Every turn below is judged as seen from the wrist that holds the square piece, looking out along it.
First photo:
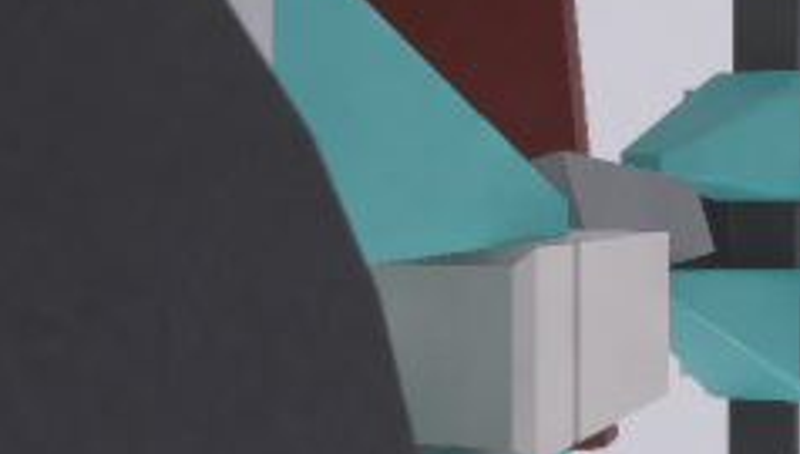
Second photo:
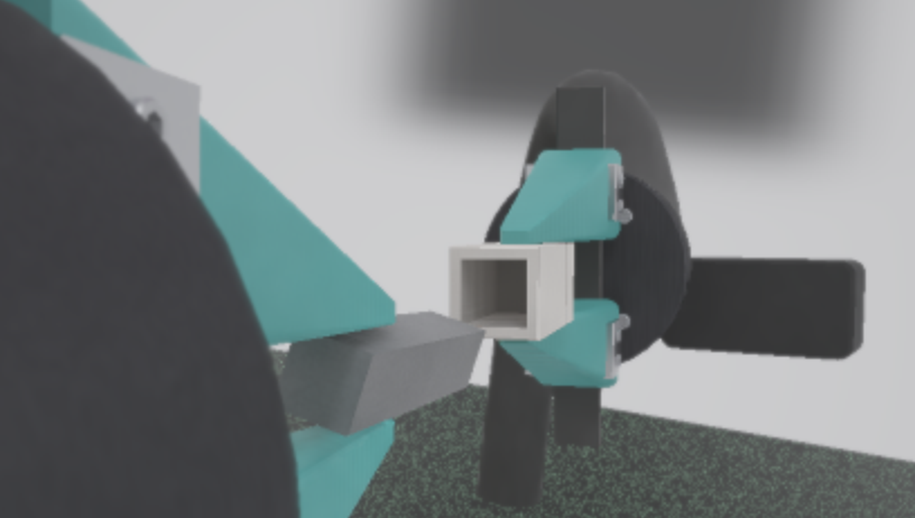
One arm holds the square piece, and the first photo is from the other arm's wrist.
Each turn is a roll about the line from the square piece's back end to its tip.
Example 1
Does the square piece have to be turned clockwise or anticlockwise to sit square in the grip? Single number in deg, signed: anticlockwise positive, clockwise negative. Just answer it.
17
